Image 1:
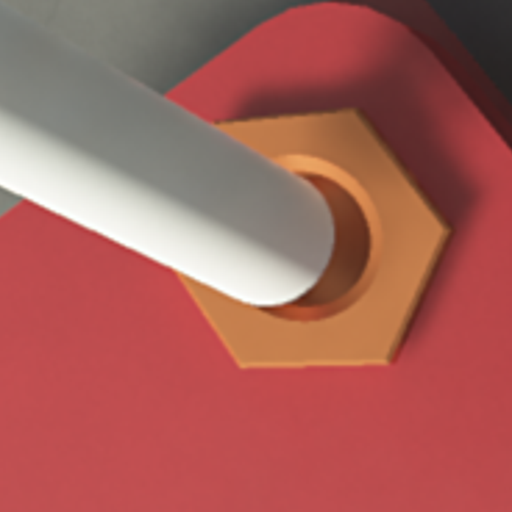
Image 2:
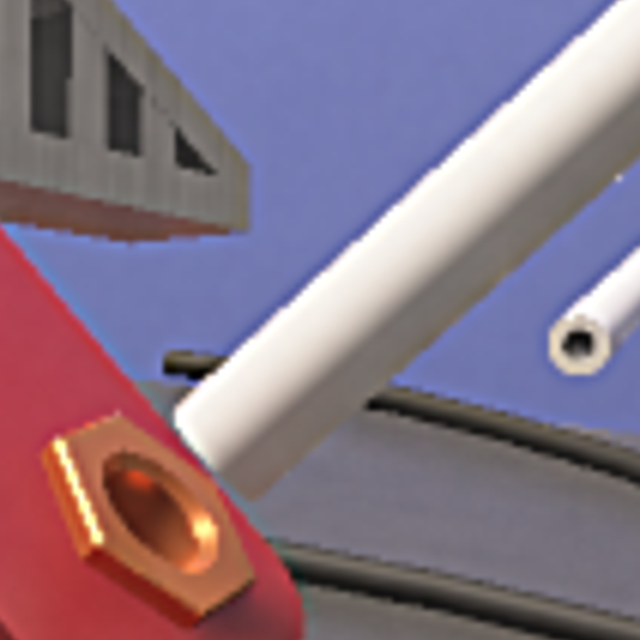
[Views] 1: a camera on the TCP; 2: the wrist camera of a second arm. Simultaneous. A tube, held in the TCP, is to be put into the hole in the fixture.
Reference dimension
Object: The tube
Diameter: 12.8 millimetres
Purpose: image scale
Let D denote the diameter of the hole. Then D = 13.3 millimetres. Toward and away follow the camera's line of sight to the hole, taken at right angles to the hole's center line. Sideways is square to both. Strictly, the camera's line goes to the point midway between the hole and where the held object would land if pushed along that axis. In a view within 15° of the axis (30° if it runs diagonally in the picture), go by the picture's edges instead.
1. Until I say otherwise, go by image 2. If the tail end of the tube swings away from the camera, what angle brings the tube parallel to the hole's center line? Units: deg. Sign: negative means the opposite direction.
-16
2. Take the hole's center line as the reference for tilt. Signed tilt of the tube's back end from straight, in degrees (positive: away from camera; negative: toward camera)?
+16°
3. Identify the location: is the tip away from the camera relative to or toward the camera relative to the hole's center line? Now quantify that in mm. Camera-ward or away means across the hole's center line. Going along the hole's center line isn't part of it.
Toward, 0.1 mm
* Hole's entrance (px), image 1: [296, 237]
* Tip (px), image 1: [267, 236]
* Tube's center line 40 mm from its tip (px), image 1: [38, 114]
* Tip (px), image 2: [216, 455]
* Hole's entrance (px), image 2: [160, 509]
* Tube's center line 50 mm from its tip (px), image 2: [582, 124]
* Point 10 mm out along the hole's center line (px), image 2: [220, 452]
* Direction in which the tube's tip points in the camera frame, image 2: [-0.72, 0.65, 0.24]
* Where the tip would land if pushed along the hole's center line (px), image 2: [159, 509]
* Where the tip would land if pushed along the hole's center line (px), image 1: [296, 239]
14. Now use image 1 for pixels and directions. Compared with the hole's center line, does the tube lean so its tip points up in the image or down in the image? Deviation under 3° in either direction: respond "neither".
Down
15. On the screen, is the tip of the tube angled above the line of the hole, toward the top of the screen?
No
